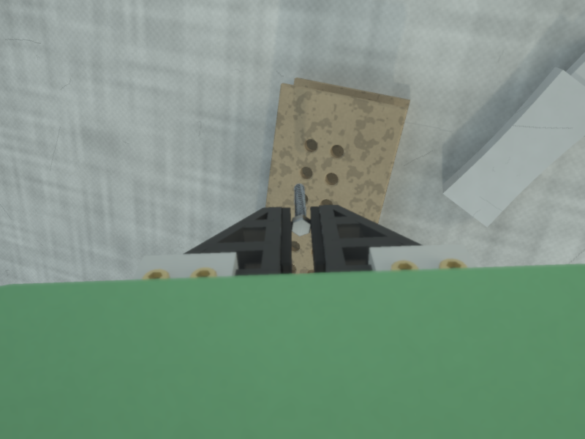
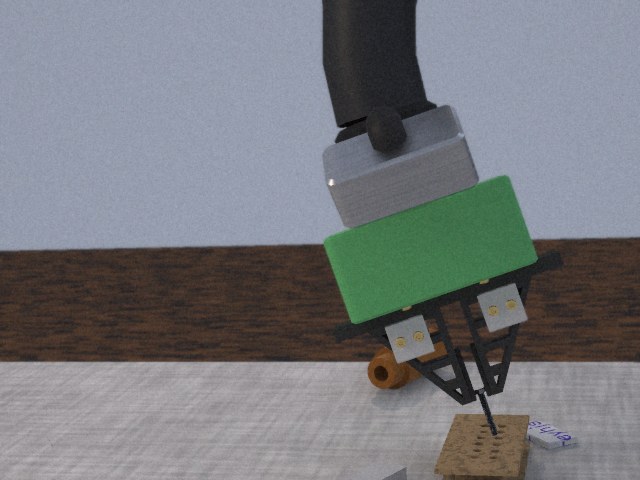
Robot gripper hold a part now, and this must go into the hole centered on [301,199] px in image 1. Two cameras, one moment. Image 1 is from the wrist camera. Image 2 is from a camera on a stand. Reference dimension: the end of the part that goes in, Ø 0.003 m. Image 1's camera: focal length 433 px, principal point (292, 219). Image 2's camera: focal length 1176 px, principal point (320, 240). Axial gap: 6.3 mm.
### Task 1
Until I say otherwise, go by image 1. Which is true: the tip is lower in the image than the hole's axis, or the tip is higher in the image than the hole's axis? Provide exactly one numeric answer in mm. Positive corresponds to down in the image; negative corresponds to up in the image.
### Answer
-6.0

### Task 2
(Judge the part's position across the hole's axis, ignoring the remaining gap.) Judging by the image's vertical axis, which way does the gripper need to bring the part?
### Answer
Down

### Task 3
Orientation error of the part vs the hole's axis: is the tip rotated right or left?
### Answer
Left

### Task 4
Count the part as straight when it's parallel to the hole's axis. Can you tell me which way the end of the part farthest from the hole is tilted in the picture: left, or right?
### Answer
Right

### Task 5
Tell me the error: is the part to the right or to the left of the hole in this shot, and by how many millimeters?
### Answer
To the right, 1.0 millimeters

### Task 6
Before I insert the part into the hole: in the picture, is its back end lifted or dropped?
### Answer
Dropped

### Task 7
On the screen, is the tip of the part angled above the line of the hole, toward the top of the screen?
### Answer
Yes

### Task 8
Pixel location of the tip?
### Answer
(299, 187)

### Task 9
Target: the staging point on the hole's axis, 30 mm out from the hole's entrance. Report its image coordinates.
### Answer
(268, 243)

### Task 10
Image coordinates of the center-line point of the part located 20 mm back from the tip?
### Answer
(300, 224)

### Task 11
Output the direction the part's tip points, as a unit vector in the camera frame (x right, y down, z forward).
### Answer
[-0.01, -0.51, 0.86]

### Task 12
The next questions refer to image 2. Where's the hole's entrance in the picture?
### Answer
(497, 444)

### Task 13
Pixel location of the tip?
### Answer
(495, 435)

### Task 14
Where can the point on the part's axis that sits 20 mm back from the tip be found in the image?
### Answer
(480, 391)

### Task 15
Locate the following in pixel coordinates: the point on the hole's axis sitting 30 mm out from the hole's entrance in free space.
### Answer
(495, 378)

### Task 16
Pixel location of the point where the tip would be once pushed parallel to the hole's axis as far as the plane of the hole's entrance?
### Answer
(495, 448)

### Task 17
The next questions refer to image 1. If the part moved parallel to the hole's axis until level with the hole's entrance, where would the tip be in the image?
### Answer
(305, 180)
